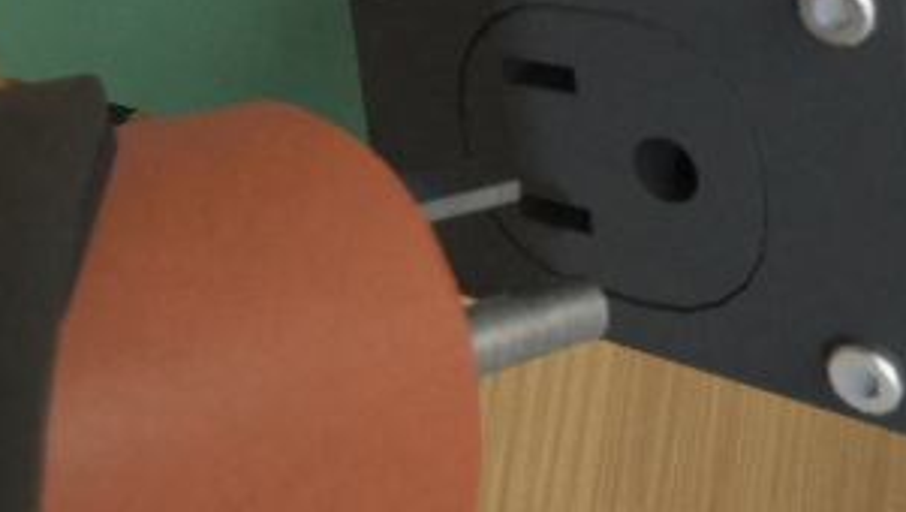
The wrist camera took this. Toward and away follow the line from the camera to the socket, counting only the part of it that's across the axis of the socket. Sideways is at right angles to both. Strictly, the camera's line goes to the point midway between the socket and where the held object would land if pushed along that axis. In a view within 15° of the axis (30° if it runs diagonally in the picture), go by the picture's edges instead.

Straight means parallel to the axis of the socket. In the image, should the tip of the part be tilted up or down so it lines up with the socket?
up

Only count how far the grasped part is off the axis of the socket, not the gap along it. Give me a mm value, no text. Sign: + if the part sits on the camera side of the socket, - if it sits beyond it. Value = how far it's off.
-4

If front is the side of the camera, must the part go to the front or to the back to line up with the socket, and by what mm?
To the front, 4 mm.

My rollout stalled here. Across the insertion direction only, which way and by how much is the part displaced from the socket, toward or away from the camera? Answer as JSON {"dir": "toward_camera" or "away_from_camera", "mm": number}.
{"dir": "away_from_camera", "mm": 4}

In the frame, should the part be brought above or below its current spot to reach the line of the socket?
Above

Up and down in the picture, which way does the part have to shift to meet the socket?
Up

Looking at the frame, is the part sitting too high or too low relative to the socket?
Too low

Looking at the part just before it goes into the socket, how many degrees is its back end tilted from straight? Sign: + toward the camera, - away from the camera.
-7°
